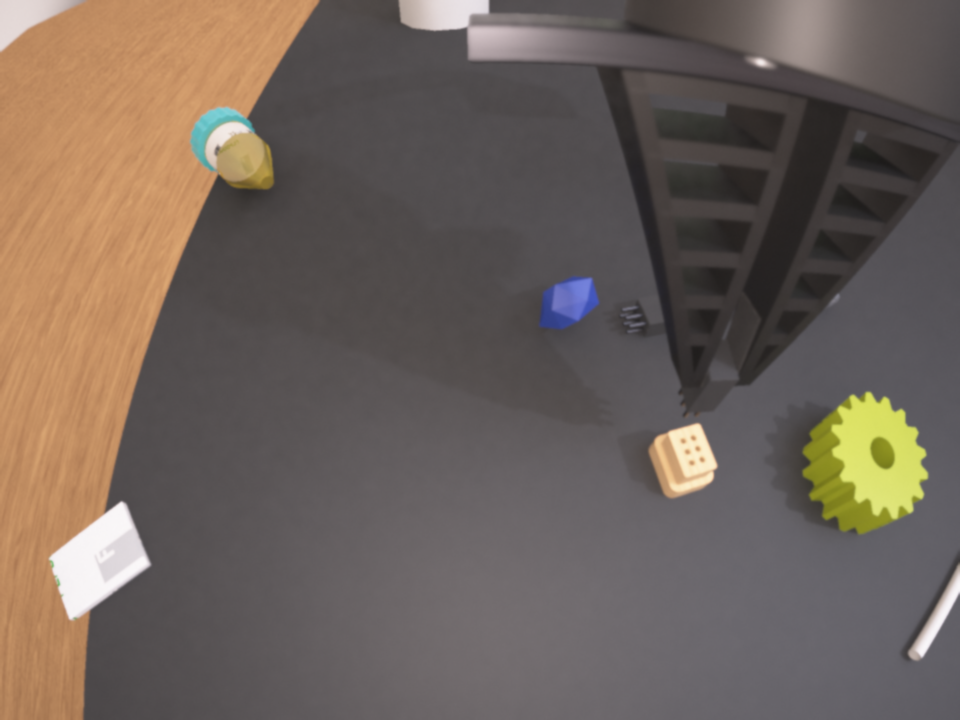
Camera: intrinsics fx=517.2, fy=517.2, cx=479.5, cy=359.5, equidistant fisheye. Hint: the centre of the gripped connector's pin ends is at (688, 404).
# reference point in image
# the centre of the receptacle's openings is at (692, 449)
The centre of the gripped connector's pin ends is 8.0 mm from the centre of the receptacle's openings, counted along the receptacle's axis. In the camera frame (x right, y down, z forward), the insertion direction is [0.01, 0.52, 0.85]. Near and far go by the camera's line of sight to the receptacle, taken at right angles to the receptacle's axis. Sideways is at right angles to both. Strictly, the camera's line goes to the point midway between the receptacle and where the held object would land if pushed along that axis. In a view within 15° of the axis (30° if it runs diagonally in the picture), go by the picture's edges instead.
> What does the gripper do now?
Roll the gripped connector 12 degrees anticlockwise, as seen from its top. Shift the gripped connector 9.6 mm to the right and 5.6 mm nearer to the camera. Then push it straight in.

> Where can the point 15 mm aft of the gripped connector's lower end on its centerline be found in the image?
(706, 377)

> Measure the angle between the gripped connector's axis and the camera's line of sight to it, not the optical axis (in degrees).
34 degrees

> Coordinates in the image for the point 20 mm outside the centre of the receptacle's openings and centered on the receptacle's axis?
(719, 420)

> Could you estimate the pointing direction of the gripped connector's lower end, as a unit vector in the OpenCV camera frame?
[0.02, 0.52, 0.86]

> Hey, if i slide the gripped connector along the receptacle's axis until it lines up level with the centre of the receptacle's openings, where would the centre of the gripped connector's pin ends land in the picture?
(679, 416)

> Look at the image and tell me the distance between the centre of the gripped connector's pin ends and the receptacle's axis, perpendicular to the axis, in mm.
11.1 mm
